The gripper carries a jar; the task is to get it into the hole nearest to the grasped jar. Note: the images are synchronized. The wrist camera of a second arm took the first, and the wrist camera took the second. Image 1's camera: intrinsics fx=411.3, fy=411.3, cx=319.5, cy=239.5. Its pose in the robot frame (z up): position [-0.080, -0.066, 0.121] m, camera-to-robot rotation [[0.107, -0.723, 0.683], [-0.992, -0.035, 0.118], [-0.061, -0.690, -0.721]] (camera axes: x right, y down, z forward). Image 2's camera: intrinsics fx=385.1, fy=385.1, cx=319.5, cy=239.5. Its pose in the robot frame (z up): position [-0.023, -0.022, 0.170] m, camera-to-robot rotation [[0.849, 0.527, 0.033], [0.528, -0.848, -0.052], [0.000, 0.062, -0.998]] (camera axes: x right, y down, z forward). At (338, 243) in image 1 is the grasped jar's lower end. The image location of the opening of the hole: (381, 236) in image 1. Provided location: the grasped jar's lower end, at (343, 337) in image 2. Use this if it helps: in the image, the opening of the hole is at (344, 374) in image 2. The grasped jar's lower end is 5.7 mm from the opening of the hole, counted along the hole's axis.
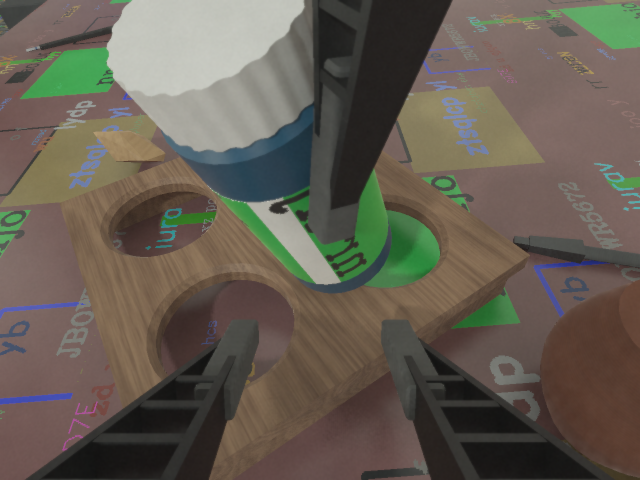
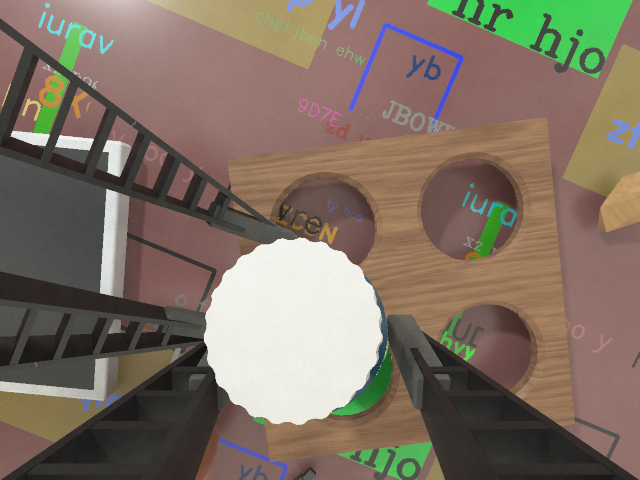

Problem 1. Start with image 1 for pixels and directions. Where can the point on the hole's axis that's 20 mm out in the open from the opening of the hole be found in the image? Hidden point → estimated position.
(384, 190)
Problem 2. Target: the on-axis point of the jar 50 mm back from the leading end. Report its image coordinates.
(283, 147)
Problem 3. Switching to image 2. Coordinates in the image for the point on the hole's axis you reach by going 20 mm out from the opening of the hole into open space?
(347, 397)
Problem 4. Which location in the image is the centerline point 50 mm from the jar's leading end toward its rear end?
(320, 332)
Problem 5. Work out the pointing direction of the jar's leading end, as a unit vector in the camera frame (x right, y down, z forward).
[0.17, 0.27, 0.95]
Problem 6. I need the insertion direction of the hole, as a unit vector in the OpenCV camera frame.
[0.00, -0.06, 1.00]
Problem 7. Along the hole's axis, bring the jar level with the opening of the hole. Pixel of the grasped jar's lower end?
(342, 332)
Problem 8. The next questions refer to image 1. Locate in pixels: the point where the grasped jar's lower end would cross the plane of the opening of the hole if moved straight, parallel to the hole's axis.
(338, 255)
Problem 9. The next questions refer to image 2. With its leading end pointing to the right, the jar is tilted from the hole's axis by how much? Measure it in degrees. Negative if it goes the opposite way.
6.7
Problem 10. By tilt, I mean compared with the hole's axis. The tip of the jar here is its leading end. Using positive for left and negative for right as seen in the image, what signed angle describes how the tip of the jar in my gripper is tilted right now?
-6.7°
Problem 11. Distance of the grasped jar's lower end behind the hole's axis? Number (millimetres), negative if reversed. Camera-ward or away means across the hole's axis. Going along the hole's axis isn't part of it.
-17
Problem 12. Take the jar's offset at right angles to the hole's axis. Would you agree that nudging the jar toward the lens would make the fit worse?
Yes
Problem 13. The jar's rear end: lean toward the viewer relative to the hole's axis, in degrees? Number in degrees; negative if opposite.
20.6
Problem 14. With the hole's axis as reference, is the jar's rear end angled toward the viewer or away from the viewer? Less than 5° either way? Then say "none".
toward
